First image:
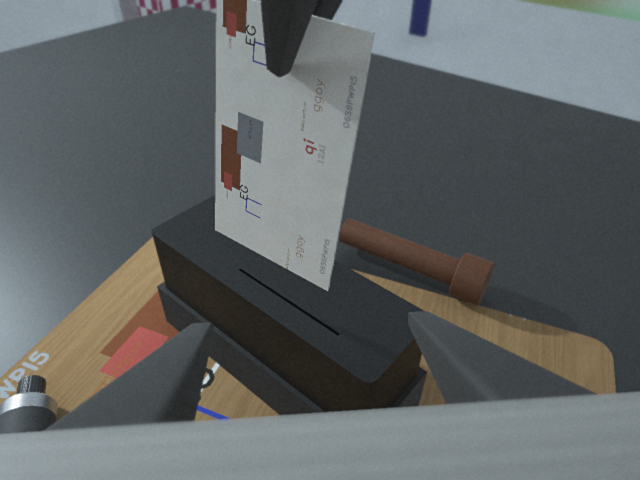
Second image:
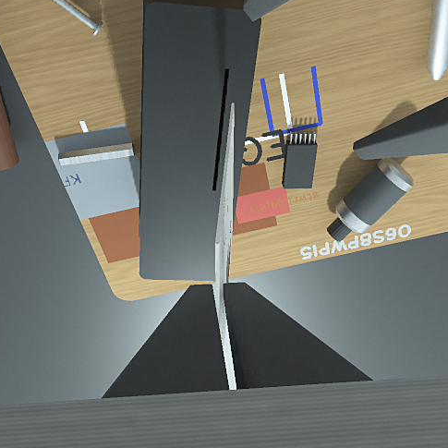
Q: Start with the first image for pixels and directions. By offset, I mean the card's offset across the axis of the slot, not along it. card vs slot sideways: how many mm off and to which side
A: 5.8 mm, left

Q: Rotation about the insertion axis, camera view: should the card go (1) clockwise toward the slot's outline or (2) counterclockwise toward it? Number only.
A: 1

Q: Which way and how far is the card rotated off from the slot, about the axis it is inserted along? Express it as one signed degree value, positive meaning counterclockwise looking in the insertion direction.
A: +6°

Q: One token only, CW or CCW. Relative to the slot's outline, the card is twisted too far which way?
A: CCW

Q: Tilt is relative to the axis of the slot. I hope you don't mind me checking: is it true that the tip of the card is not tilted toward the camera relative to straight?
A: No

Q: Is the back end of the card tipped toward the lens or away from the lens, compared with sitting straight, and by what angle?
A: Away from the lens, 4°

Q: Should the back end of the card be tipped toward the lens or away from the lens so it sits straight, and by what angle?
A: Toward the lens, 4°

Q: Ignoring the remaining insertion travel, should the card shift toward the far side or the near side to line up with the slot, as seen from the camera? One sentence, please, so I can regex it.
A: It should shift toward the near side.

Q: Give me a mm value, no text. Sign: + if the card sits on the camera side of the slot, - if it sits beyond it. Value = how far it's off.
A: -1.2

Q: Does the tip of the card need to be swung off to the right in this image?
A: Yes.

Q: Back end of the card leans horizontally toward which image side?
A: Right

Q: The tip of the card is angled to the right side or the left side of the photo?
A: It is angled to the left side.
